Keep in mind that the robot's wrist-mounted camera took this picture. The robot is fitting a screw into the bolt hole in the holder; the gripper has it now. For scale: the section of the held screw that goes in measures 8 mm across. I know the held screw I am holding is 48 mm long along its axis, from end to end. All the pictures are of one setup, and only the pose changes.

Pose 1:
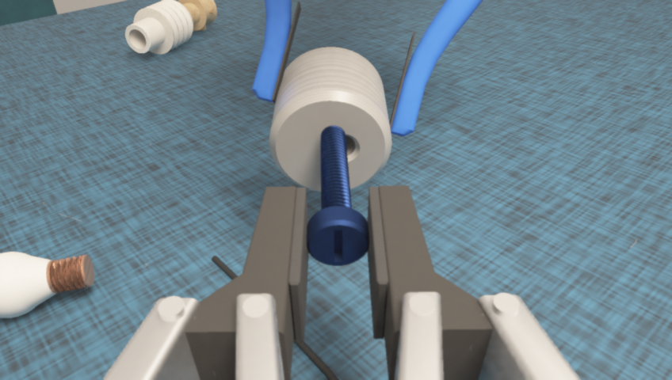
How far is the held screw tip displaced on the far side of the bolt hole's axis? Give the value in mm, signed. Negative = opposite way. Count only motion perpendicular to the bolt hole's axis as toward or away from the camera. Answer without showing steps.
-5
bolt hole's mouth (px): (342, 148)

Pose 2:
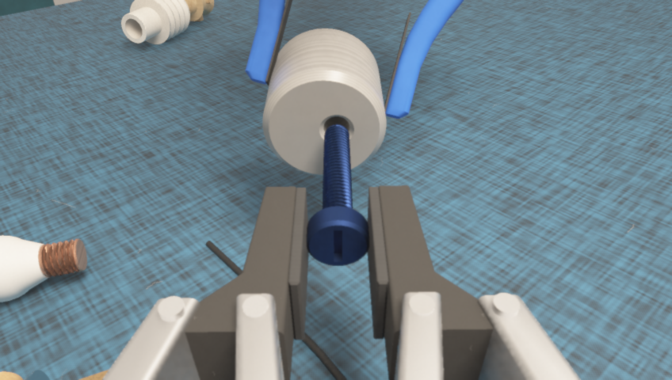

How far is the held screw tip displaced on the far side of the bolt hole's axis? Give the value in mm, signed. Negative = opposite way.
0
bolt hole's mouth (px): (336, 130)

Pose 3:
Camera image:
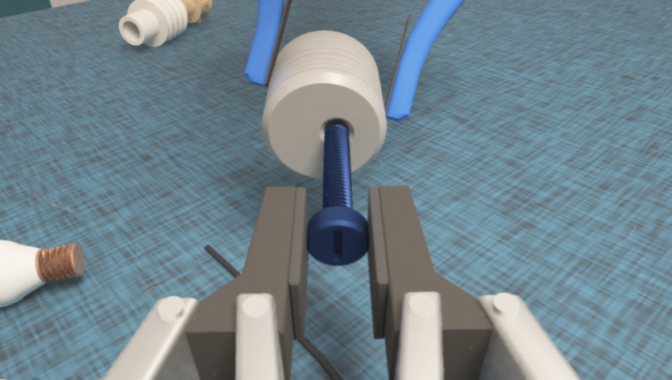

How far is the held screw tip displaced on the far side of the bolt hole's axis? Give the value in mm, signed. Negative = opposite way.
0
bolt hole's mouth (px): (336, 132)

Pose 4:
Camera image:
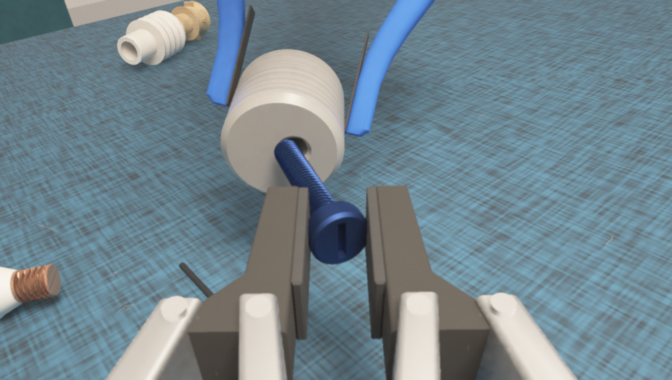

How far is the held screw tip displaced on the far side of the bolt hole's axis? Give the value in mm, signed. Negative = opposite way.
-1
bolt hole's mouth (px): (294, 150)

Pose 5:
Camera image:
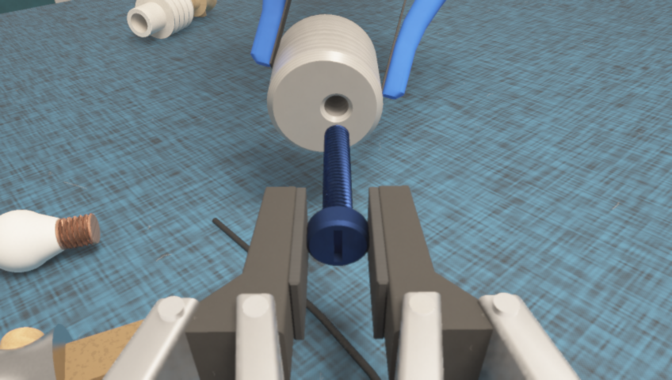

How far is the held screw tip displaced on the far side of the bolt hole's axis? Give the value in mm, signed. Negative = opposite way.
0
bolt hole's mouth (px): (336, 108)

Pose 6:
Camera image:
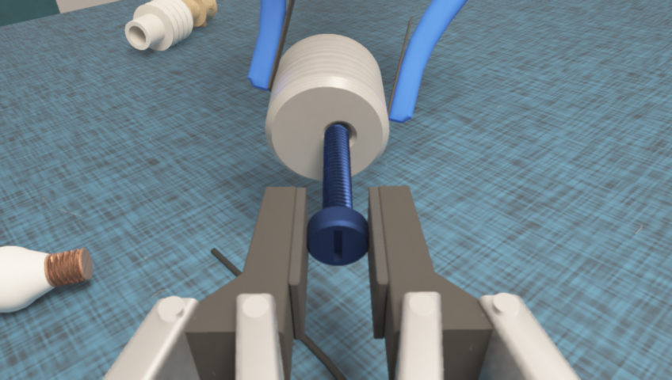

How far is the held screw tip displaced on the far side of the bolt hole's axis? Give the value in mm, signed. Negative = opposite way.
-1
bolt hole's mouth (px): (339, 135)

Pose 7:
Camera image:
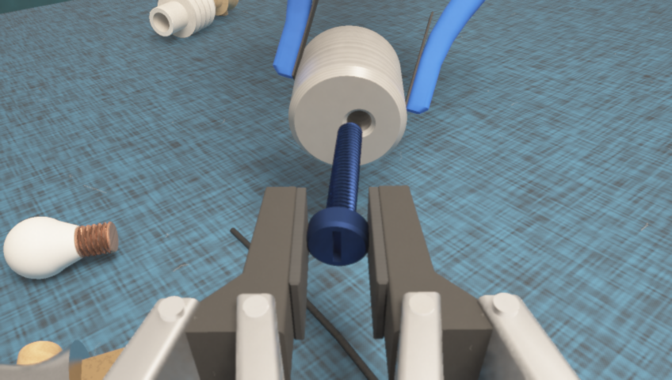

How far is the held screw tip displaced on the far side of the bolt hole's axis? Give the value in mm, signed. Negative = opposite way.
-3
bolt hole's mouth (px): (359, 123)

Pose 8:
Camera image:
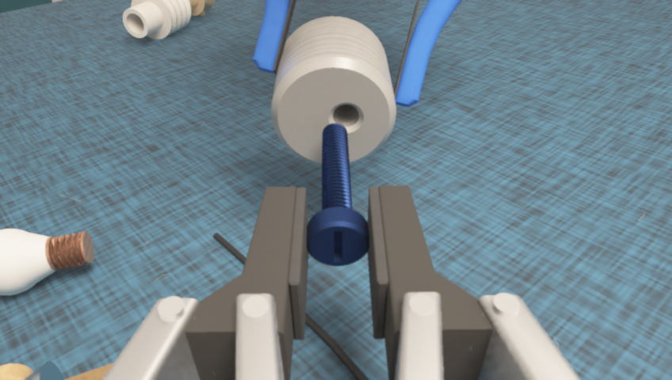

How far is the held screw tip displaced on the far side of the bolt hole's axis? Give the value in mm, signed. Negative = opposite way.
3
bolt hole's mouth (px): (346, 118)
